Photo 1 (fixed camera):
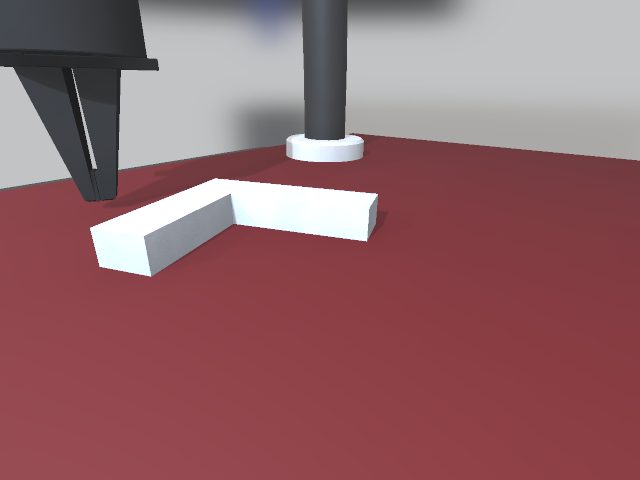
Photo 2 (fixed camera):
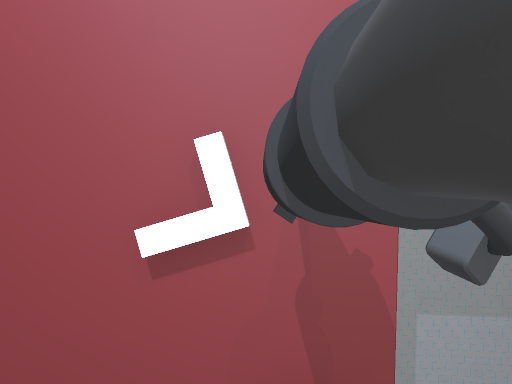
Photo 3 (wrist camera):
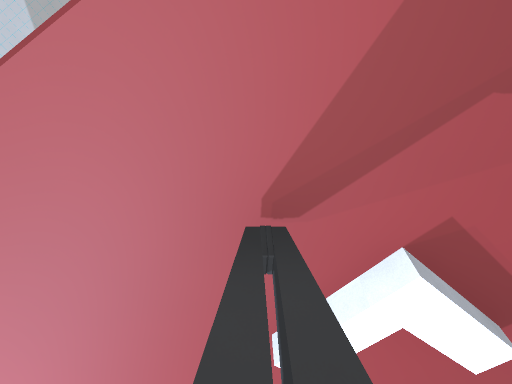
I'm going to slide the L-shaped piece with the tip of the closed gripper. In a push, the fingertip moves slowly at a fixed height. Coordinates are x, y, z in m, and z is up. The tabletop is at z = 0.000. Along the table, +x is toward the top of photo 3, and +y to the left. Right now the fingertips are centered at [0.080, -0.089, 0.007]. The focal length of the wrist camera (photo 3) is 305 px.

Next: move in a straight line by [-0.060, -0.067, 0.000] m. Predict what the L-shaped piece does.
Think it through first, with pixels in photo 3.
The push goes from [264, 233] to [384, 313].
In photo 3, it goes mostly right.
The center of mass is at [399, 323]. Projected to the push's height, it's at [397, 319].
The push's line passes through the center of mass.
Pushing right, through the center of mass, slides it with almost no turn.
Answer: It slides along with almost no turn.

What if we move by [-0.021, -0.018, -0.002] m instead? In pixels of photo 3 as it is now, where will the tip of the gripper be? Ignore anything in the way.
[301, 262]

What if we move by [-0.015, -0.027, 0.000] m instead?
[322, 256]

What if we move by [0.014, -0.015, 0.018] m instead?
[310, 236]
